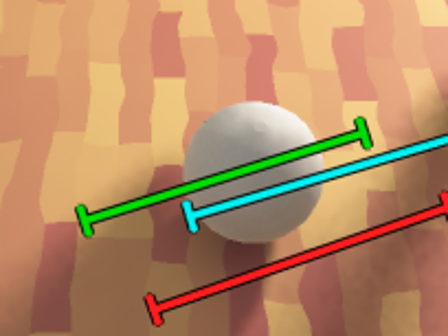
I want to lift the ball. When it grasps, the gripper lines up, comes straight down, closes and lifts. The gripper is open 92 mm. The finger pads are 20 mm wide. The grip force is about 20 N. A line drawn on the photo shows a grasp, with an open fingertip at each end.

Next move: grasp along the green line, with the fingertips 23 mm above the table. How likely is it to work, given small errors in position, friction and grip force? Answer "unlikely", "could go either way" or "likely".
likely
